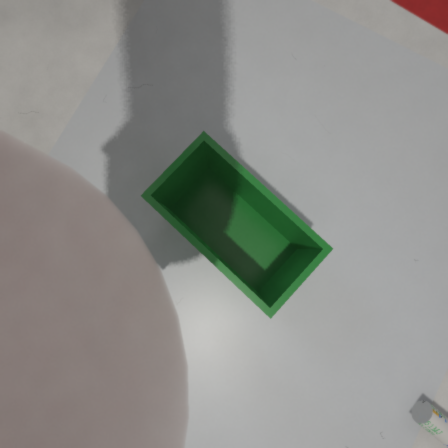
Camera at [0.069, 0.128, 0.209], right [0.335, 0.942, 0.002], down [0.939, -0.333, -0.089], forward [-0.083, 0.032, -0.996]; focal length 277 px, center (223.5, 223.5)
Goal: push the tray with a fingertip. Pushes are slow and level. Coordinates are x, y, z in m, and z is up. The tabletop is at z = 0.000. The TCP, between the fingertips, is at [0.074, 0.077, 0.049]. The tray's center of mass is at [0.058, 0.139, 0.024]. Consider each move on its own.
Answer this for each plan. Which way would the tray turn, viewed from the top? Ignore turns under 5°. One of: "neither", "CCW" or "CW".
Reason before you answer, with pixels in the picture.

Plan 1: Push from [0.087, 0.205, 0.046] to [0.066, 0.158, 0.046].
Center of mass: [233, 226]
Path: [356, 232] to [269, 226]
The line of the push goes through the center of mass.
The fingertip meets that side 51° from head-on, so it slides along it, and the force ends up left of the center of mass.
That turns it clockwise.
Answer: CW

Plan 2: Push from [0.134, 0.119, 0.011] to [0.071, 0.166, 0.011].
Center of mass: [233, 226]
Path: [242, 341] to [275, 233]
Looking along the push, its line passes 0.030 m right of the center of mass.
Pushing on the right turns it counterclockwise.
Answer: CCW

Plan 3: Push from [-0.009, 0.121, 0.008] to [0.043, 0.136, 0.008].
Center of mass: [233, 226]
Path: [180, 152] to [221, 211]
The line of the push goes through the center of mass.
That leaves almost no lever to turn it.
Answer: neither

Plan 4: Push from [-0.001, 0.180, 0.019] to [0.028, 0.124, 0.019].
Center of mass: [233, 226]
Path: [259, 129] to [197, 194]
Looking along the push, its line passes 0.034 m right of the center of mass.
Pushing on the right turns it counterclockwise.
Answer: CCW

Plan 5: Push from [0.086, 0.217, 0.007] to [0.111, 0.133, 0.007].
Center of mass: [233, 226]
Path: [346, 229] to [249, 301]
Looking along the push, its line passes 0.049 m left of the center of mass.
Pushing on the left turns it clockwise.
Answer: CW
